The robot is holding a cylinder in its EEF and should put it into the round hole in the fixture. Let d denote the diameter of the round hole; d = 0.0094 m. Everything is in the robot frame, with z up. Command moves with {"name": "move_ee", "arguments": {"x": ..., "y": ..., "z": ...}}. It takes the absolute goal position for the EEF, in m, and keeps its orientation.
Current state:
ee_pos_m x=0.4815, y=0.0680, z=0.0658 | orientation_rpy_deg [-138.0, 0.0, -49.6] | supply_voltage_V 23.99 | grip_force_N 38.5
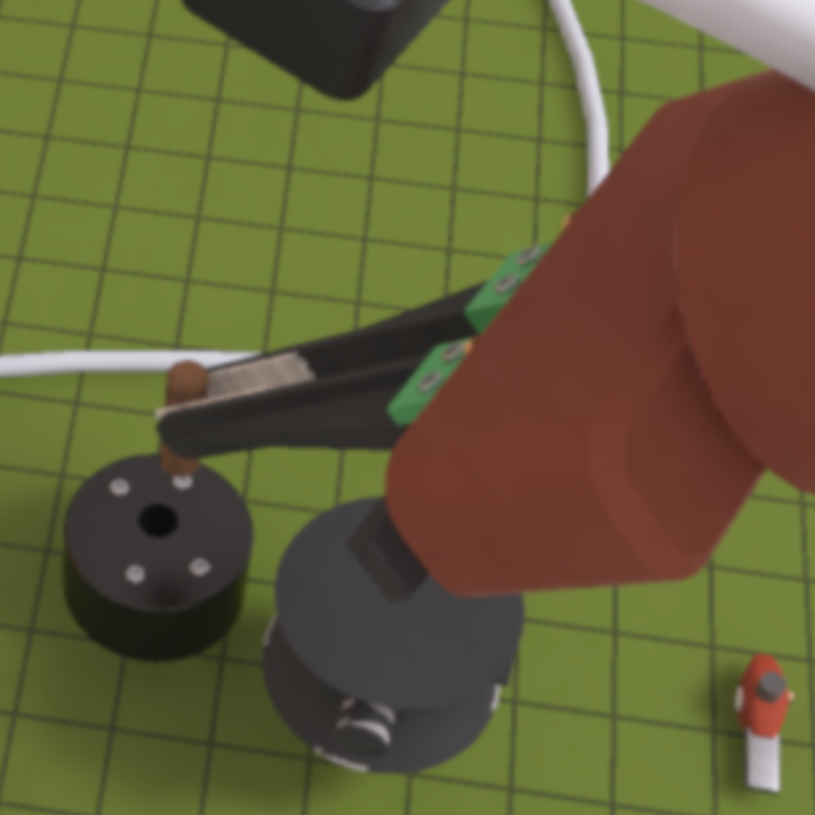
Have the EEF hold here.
{"name": "move_ee", "arguments": {"x": 0.4815, "y": 0.0680, "z": 0.0658}}

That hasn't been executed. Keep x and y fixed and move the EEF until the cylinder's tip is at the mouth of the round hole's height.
{"name": "move_ee", "arguments": {"x": 0.4815, "y": 0.0680, "z": 0.0399}}
